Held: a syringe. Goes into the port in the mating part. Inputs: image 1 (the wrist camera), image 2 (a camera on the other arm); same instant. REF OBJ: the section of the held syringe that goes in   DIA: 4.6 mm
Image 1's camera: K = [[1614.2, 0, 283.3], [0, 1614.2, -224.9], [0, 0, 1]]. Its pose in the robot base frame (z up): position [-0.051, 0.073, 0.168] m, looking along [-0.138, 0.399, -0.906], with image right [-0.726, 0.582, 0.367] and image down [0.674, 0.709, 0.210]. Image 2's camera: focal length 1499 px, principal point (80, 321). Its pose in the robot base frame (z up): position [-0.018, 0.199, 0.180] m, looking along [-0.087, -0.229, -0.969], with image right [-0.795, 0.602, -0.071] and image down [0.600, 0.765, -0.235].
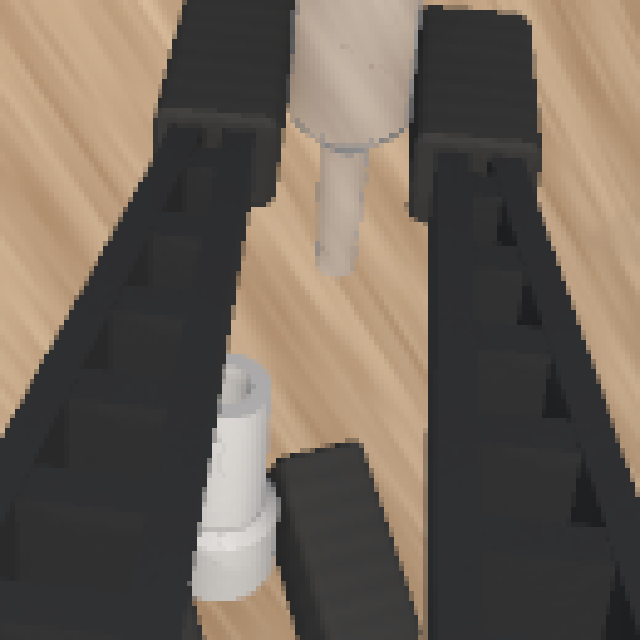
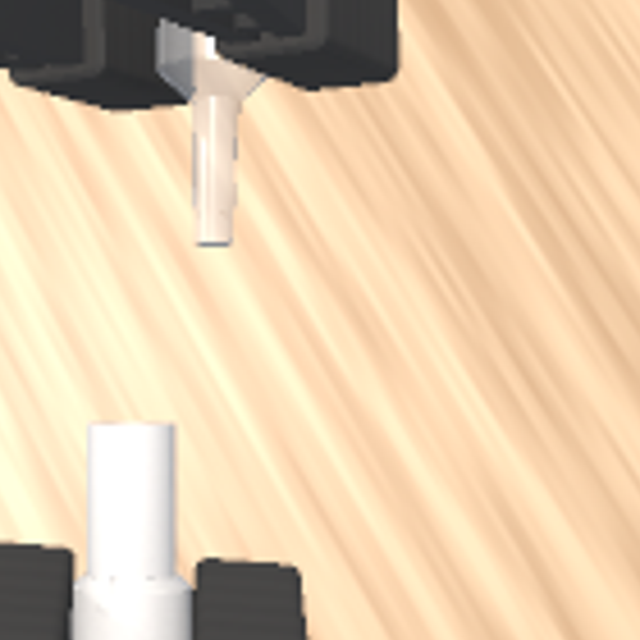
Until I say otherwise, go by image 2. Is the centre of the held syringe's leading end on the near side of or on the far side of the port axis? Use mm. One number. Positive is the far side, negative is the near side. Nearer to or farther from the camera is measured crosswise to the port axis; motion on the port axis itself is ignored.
-5.2
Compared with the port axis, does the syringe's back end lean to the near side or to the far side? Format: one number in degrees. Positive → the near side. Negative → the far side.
-2
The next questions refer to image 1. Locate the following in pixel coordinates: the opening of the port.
(227, 385)
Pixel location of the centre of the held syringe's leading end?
(334, 264)
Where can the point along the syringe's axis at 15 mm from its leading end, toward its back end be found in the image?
(347, 127)
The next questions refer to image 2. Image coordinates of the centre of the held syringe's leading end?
(213, 244)
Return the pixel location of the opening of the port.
(130, 423)
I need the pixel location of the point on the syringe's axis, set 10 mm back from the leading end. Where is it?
(214, 140)
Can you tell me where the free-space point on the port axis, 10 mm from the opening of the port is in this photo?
(130, 321)
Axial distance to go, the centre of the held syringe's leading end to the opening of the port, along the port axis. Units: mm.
17.1 mm
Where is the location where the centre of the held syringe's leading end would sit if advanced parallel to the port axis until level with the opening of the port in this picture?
(214, 424)
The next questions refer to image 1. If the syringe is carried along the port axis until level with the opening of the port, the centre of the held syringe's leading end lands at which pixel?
(322, 403)
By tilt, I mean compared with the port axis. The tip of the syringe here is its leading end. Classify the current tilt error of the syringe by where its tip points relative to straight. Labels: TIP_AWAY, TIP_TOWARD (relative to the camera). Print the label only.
TIP_TOWARD
